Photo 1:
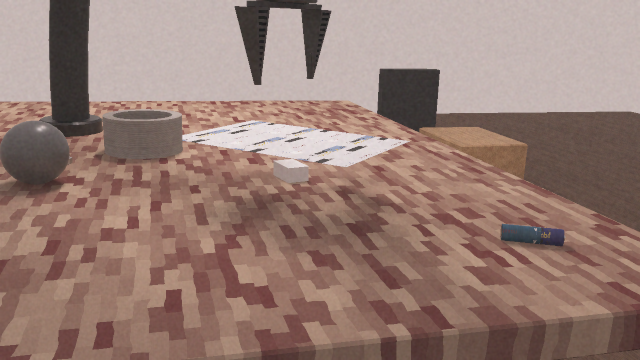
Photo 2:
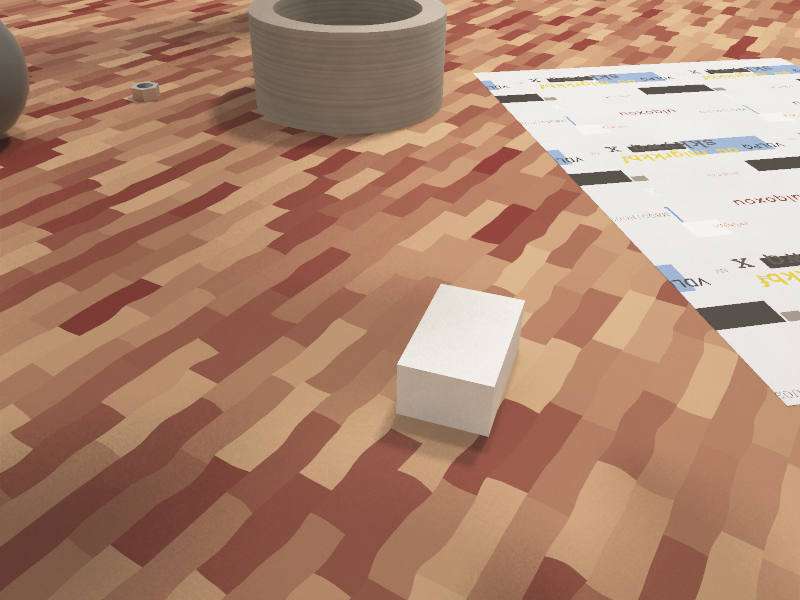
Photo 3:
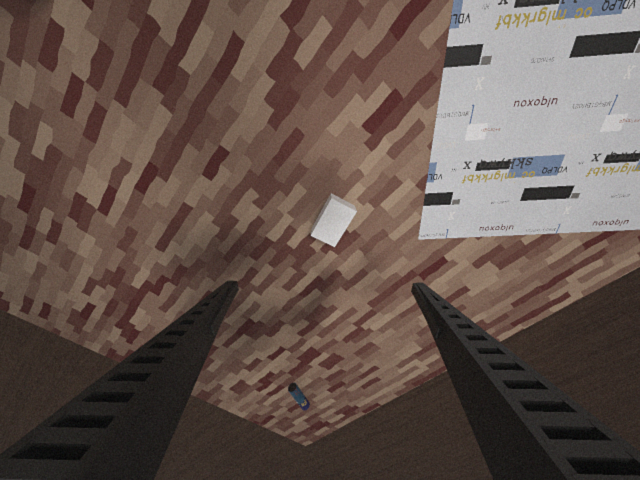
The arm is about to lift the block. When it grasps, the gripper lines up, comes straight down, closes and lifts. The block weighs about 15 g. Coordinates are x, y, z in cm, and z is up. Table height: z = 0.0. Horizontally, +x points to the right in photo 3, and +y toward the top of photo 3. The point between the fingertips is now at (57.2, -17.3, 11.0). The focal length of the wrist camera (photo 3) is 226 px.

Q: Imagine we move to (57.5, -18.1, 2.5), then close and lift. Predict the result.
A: The fingers miss it, and close on air.

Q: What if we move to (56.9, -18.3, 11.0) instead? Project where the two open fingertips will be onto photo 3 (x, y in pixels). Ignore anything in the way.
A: (236, 300) and (402, 302)

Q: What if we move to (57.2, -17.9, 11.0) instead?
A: (240, 293) and (409, 295)

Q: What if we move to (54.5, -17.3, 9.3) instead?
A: (203, 266) and (356, 268)

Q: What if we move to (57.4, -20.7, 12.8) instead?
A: (240, 360) and (415, 363)

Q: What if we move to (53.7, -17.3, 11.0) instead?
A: (173, 284) and (345, 286)

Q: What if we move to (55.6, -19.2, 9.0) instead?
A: (229, 288) and (370, 290)

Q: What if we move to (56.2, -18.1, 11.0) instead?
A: (223, 297) and (390, 299)

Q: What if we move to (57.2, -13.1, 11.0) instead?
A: (223, 208) and (429, 209)
